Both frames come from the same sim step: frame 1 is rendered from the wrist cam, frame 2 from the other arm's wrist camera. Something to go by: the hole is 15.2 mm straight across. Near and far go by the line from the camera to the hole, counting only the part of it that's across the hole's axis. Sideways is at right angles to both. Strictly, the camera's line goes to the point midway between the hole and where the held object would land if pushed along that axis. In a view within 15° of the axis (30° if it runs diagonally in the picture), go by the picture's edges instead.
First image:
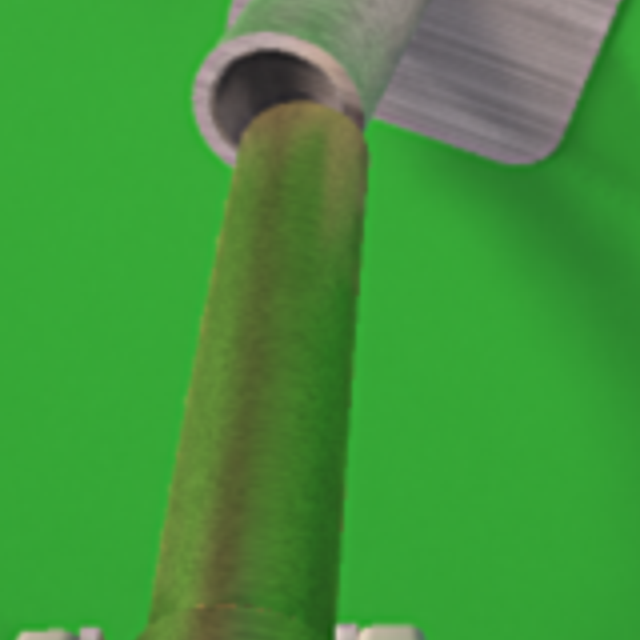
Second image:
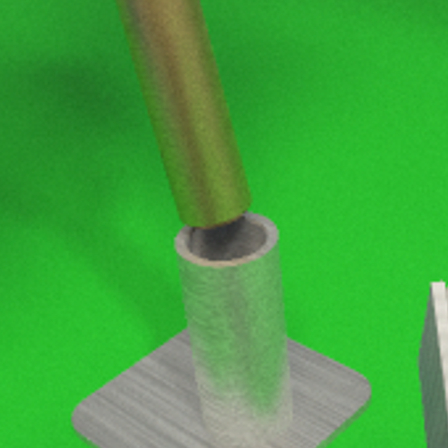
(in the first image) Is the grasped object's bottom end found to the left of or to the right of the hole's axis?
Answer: right
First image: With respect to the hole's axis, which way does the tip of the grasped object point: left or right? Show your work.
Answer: Tip at (304,152)
50 mm back along its center line: (261,467)
If it were straight, that would be at (150,449)
The difference has a component of 105.2 px right
At about 11.51 px/mm, that's 105.2 / 11.51 = 9.1 mm
Its tail end leans asin(9.1 / 50) = 10° that way, so its tip points left
Final answer: left
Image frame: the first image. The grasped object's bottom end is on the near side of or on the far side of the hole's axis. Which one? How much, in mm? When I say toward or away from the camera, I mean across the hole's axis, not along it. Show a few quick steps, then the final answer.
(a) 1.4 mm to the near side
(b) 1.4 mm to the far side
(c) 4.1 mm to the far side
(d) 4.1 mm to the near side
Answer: The first image: tip at (304,152), hole at (276,111)
The second image: tip at (217,213), hole at (226,237)
Let g be the gap along the axis, d the offset away from the first image's camera, and s the offset to the right in the first image
s ≈ 5.0 mm
In the first image it looks 2.5 mm out along the axis: 0.56 g + 0.83 d - 0.02 s = 2.5
In the second image it looks 4.8 mm out along the axis: 0.85 g + 0.26 d + 0.46 s = 4.8
Solving: g = 2.5 mm, d = 1.4 mm
Final answer: b
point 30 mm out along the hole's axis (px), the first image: (188,261)
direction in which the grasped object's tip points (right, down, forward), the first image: [-0.03, -0.77, 0.64]
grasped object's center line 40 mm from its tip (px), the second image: (162,19)
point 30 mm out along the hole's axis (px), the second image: (210,94)
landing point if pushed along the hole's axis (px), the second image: (218,224)
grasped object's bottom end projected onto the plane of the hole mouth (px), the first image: (310,141)
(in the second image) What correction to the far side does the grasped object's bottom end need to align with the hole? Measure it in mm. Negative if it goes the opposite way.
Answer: -5.1
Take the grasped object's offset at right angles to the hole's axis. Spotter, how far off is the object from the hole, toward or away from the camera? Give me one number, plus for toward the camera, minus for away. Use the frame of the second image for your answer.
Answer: -5.1 mm
